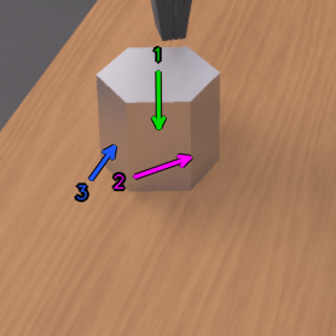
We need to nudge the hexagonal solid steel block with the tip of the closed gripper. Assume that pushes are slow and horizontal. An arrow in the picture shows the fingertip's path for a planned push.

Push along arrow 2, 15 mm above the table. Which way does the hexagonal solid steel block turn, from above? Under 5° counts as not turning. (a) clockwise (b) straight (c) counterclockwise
c
